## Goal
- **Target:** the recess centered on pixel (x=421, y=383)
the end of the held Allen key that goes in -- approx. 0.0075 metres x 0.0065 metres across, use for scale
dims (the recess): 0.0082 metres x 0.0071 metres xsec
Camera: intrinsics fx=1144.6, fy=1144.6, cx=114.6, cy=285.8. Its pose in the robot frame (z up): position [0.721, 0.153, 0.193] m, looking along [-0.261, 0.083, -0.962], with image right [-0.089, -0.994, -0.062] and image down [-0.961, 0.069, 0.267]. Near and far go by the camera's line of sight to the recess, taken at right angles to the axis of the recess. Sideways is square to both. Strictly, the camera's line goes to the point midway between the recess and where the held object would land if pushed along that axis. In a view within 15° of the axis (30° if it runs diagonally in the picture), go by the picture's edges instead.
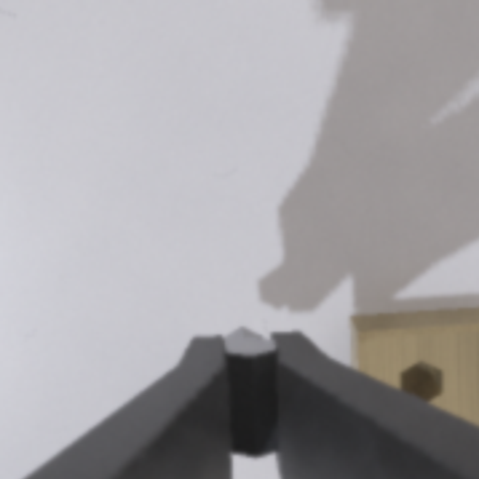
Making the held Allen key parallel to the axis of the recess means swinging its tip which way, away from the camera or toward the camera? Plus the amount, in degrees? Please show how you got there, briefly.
If it were straight, the held Allen key would be seen about 19° from end-on
It's seen about 19° from end-on
Its tail end leans 19 - 19 = 0°
Answer: 0 deg
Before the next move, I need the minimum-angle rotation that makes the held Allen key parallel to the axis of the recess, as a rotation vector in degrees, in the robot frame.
[0, 0, 0]
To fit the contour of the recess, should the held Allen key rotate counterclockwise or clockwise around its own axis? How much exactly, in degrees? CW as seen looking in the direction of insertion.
Counterclockwise, 1 deg
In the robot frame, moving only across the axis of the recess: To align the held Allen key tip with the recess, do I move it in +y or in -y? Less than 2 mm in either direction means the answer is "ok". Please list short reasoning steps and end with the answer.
Move right ≈ 25.1 mm, along [0.28, -0.96, 0.00]
Move away from the camera ≈ 18.4 mm, along [-0.96, -0.28, 0.00]
y: 25.1 × -0.96 + 18.4 × -0.28 = -29.2 mm
Answer: -y
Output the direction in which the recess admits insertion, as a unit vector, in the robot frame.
[0.00, 0.00, -1.00]
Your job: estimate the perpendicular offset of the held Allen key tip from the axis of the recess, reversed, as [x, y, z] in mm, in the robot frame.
[-10.5, -29.3, 0.0]
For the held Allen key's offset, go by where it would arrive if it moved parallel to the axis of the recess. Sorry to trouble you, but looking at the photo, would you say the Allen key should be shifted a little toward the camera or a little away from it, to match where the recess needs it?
away
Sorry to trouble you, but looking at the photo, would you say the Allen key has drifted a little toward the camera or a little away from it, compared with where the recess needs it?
toward
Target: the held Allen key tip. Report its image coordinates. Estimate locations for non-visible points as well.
(243, 347)
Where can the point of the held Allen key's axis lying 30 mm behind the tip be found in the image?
(253, 418)
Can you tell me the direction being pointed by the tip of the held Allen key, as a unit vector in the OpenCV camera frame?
[0.06, -0.27, 0.96]
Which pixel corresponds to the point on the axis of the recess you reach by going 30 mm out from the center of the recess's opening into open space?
(462, 457)
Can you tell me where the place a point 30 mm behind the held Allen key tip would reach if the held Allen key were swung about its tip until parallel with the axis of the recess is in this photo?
(253, 417)
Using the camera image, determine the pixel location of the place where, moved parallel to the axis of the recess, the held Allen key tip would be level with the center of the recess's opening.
(241, 335)
